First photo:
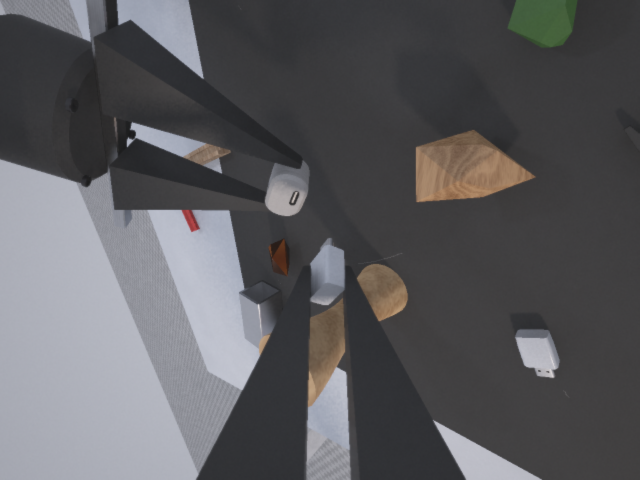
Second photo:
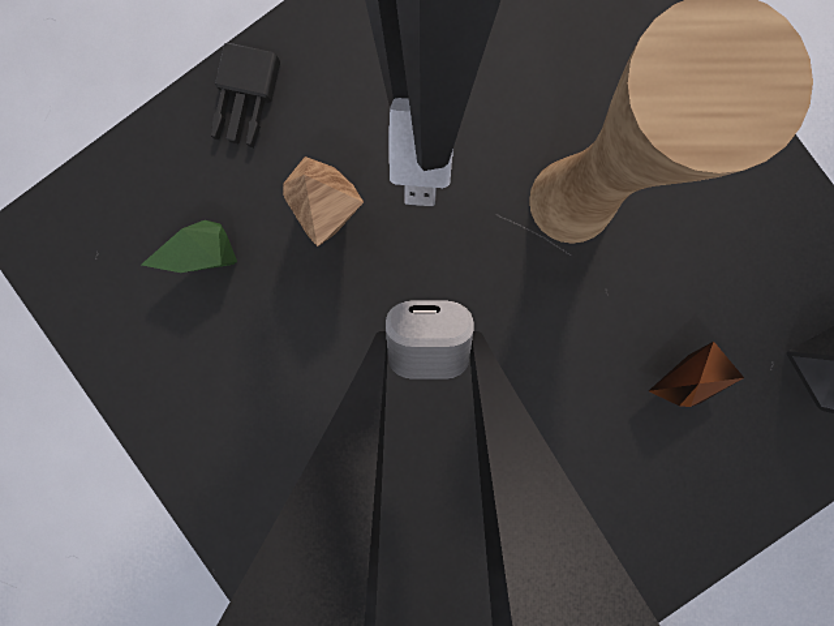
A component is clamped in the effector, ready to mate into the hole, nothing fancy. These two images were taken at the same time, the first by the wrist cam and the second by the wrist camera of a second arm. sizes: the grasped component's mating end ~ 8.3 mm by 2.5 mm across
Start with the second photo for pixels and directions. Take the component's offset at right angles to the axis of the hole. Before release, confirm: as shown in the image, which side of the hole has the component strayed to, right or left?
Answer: Left
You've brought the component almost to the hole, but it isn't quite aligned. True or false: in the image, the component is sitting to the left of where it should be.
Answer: True
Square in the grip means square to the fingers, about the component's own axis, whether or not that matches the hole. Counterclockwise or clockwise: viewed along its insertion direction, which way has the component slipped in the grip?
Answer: It has slipped clockwise in the grip.
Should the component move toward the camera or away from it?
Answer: toward
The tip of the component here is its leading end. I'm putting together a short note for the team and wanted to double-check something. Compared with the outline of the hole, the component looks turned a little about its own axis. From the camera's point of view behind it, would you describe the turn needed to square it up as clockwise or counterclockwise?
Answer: Counterclockwise
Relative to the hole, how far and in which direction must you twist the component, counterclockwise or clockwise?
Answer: Twist it 6° counterclockwise.
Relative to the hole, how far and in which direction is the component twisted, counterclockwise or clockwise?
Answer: It's twisted 6° clockwise.
